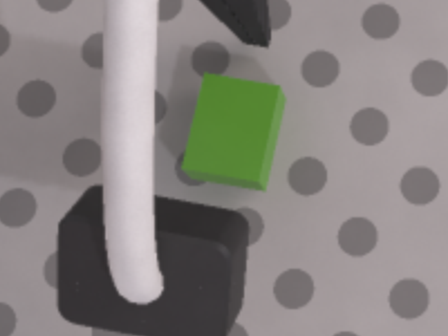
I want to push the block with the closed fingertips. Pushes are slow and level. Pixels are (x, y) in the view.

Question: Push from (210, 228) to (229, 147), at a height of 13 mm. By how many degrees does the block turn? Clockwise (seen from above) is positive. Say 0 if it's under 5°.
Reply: 0
